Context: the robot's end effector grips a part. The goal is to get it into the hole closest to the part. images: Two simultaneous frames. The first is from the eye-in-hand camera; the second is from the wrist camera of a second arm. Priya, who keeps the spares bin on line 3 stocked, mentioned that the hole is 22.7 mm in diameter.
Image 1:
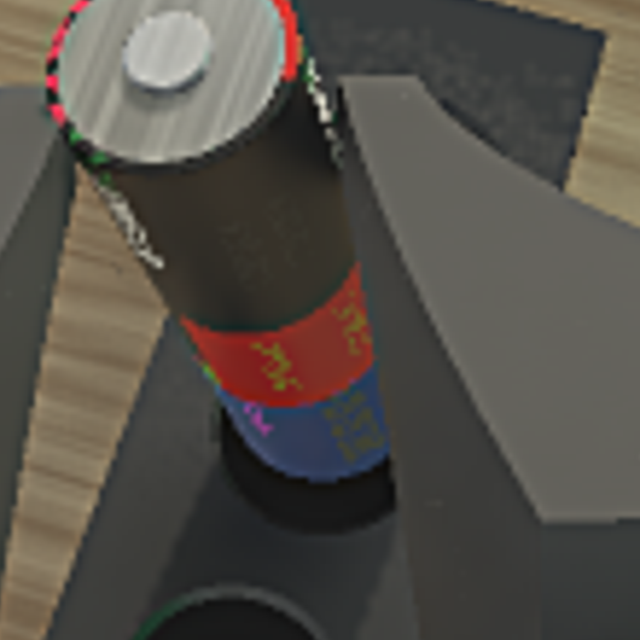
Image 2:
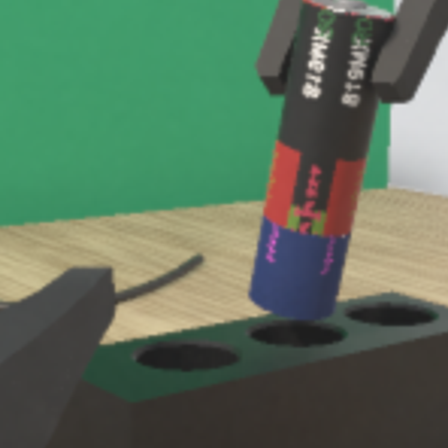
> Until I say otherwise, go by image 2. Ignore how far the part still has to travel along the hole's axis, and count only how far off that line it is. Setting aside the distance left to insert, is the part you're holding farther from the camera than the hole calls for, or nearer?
Nearer
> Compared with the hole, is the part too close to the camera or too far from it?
Too close
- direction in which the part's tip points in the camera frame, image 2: [-0.19, 0.92, 0.33]
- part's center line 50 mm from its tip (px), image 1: [225, 173]
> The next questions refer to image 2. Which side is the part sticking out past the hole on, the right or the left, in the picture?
left
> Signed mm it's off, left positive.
1 mm
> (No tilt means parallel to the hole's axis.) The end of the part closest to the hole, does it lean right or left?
It leans left.
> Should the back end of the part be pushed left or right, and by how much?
Left, 9°
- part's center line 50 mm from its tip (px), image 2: [332, 96]
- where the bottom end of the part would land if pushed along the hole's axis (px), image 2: [291, 333]
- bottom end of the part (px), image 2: [291, 303]
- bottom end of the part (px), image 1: [328, 387]
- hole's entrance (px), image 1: [321, 427]
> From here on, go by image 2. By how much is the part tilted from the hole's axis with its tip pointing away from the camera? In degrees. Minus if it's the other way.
8
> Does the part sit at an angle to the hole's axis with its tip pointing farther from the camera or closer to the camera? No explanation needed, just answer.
farther
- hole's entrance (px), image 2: [297, 332]
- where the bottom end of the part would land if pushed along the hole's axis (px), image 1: [326, 412]
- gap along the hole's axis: 8 mm
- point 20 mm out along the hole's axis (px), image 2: [298, 250]
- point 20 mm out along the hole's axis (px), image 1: [325, 359]
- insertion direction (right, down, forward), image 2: [-0.03, 0.98, 0.22]
